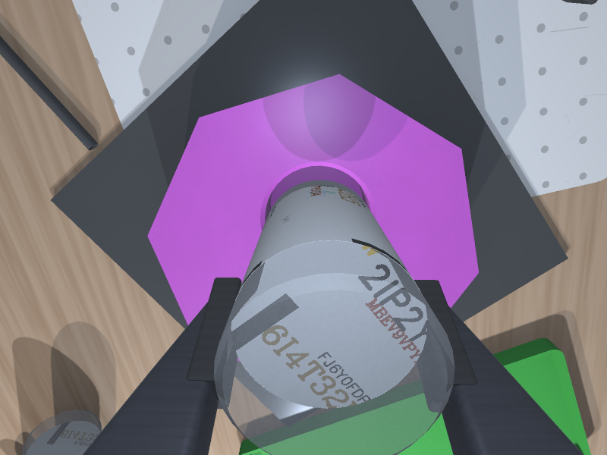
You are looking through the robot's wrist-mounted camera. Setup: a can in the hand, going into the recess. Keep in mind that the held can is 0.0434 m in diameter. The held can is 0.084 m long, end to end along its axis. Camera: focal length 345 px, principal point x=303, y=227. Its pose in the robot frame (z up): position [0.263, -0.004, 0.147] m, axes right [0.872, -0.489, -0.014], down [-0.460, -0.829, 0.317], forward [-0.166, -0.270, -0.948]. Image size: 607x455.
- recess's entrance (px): x=318, y=220
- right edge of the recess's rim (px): x=371, y=215
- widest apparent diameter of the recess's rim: 107 px
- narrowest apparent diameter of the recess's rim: 102 px

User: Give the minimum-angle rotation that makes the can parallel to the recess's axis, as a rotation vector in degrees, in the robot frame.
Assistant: [0, 0, 0]
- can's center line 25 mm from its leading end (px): x=321, y=256
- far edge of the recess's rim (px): x=322, y=268
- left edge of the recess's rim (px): x=265, y=225
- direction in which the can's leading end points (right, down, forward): [0.01, -0.32, 0.95]
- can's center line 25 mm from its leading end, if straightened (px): x=321, y=256

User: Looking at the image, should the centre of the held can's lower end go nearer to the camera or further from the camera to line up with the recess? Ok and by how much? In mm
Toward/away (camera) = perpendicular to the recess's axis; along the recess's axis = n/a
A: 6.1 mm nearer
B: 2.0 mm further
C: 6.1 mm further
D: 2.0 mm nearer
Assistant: B

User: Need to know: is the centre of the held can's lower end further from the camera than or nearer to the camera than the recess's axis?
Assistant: nearer
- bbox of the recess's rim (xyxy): [264, 166, 371, 268]

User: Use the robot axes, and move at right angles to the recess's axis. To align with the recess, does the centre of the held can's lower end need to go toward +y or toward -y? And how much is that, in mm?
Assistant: -y, 1.7 mm
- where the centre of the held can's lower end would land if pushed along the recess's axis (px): x=318, y=216

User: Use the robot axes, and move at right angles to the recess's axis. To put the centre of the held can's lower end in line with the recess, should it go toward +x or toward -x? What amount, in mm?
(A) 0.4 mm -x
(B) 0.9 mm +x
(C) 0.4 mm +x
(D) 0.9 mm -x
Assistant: D
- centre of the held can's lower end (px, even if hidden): x=319, y=231

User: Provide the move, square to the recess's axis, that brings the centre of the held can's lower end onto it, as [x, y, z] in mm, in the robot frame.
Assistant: [-0.9, -1.7, 0.0]
